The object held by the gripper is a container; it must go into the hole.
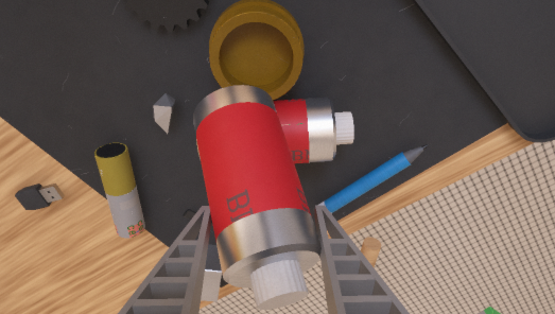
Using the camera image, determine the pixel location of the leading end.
(233, 111)

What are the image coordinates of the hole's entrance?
(256, 60)

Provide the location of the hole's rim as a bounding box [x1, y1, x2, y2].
[218, 22, 293, 94]

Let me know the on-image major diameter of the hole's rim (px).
75 px

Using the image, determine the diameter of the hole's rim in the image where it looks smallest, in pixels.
72 px

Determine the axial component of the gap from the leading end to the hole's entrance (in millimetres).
36.8 mm

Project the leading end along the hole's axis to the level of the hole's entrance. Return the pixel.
(237, 83)

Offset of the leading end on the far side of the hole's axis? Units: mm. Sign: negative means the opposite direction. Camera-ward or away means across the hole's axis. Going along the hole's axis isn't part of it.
15.0

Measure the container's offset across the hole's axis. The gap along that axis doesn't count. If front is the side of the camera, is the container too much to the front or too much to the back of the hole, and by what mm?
Too much to the back, 15.0 mm.

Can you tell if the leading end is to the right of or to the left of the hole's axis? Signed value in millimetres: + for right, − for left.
-9.3

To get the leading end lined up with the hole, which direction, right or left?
right

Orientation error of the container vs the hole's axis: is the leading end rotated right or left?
left

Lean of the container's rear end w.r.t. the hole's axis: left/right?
right

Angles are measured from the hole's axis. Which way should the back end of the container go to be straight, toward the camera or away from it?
Toward the camera, by 23°.
